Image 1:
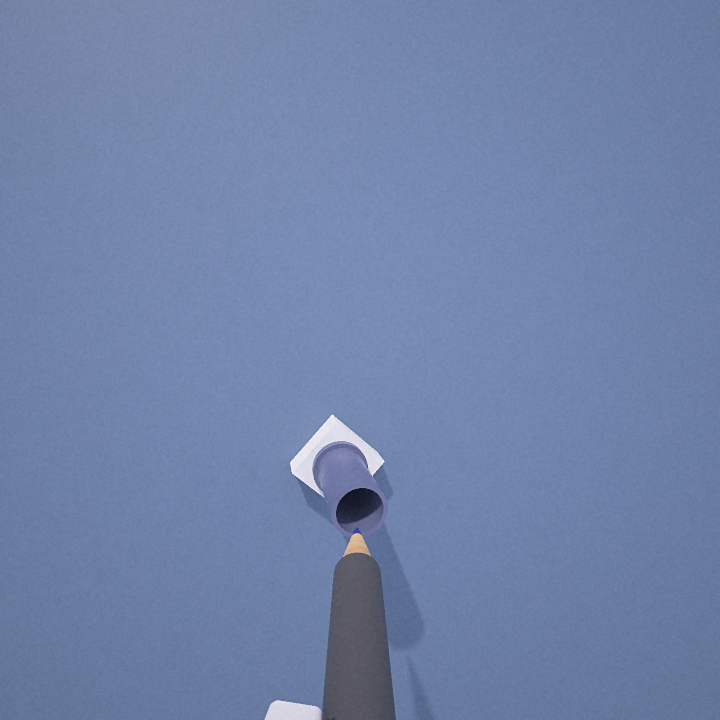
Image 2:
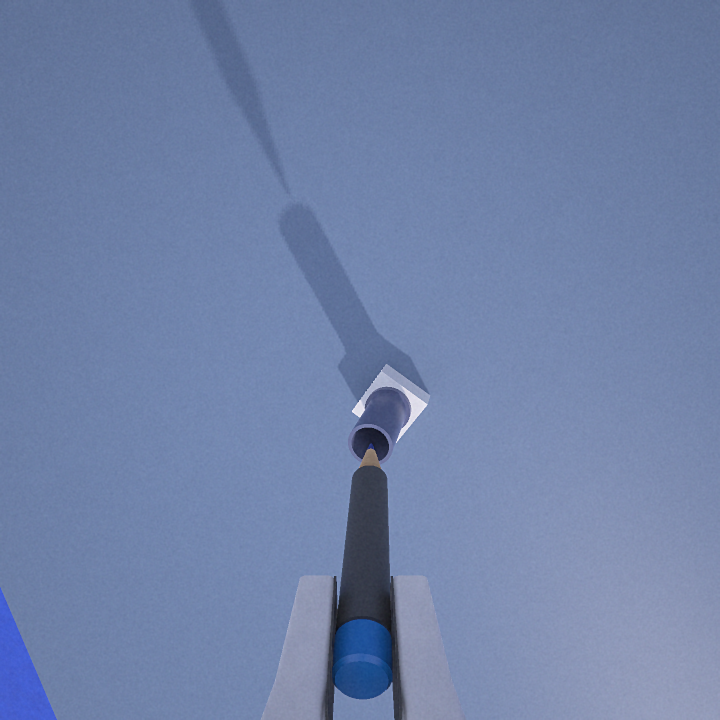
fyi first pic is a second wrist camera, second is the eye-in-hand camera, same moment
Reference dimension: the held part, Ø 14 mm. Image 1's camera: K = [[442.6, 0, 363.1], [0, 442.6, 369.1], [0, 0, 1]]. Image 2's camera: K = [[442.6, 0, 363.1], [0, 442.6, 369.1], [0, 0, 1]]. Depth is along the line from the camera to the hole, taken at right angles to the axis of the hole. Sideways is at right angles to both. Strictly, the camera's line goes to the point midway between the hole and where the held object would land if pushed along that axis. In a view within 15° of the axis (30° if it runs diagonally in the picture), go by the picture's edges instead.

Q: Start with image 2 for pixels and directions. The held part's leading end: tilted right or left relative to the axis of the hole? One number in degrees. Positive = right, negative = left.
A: -12

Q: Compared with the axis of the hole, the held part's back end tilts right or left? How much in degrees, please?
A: 12° right

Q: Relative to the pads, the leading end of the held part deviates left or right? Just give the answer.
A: Right

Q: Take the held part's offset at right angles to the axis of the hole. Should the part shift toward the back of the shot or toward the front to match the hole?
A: Toward the back
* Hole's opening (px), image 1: [360, 511]
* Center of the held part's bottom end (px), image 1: [356, 529]
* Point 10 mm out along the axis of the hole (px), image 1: [366, 524]
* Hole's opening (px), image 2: [370, 445]
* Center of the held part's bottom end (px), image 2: [371, 444]
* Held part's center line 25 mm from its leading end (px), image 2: [369, 475]
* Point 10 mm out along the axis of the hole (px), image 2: [364, 455]
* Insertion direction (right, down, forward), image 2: [0.25, -0.31, 0.92]
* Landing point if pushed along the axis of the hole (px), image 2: [374, 438]
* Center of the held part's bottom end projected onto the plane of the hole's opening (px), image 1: [353, 520]

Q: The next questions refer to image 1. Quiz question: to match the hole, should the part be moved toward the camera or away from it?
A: Toward it

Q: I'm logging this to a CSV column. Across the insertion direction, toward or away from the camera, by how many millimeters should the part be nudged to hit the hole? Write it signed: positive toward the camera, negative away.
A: 2

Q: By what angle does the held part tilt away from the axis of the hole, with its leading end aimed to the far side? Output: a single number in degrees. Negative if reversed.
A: 7
